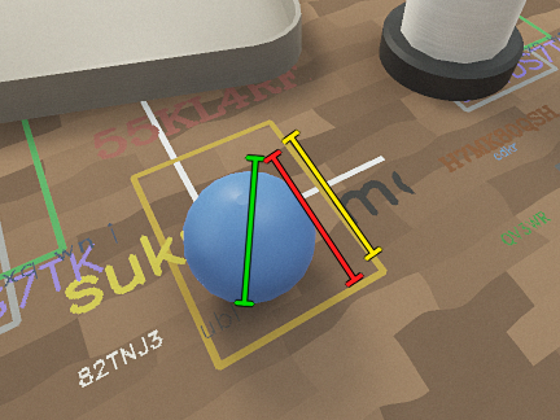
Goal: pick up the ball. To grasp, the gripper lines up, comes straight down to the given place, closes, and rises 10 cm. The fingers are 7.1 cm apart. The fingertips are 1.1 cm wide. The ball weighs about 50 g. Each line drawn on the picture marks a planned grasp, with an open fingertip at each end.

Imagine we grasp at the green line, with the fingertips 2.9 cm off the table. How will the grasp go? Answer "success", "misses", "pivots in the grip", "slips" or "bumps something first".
success
